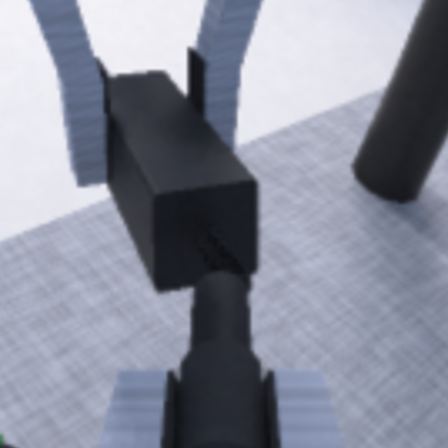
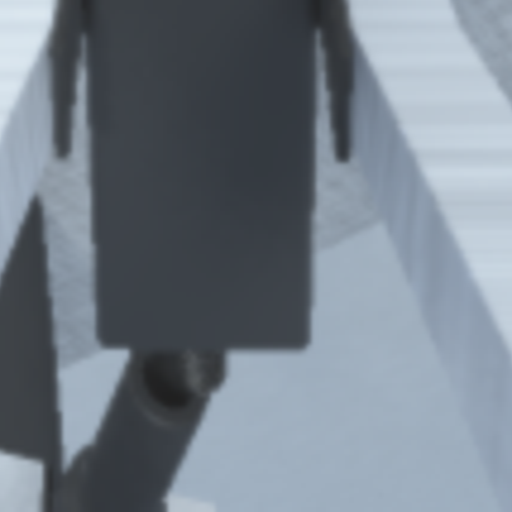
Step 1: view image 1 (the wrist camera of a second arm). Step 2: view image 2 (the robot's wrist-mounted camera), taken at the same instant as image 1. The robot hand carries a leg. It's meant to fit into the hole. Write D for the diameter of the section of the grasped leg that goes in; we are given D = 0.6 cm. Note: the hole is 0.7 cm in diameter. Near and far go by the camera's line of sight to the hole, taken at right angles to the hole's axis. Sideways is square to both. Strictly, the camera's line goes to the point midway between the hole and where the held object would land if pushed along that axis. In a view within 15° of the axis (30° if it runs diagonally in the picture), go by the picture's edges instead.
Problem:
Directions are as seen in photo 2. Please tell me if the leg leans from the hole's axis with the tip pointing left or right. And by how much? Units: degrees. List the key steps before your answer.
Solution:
Tip at (203, 370)
50 mm back along its center line: (201, 41)
If it were straight, that would be at (345, 58)
The difference has a component of 138.0 px left
At about 9.62 px/mm, that's 138.0 / 9.62 = 14.3 mm
Its back end leans asin(14.3 / 50) = 17° that way, so its tip points right
Final answer: right, 17°
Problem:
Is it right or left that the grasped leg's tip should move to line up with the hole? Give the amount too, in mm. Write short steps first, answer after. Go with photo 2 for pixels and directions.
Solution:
Tip at (203, 370), hole at (169, 377)
Gap along the axis ≈ 2.5 mm
Pushed straight in, it lands at (197, 384)
Its miss has a component of 28.7 px right
Scale that way ≈ 8.92 px/mm
Offset = 28.7 / 8.92 = 3.2 mm
Final answer: left, 3.2 mm
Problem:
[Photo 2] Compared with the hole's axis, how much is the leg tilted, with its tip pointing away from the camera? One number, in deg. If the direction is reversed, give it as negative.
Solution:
8
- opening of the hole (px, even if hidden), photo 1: (220, 295)
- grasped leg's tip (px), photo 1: (239, 287)
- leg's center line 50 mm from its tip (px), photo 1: (169, 176)
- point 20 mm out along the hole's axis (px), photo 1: (220, 241)
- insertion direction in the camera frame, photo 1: [0.00, 0.29, -0.96]
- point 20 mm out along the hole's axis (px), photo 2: (221, 260)
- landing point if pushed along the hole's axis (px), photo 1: (239, 295)
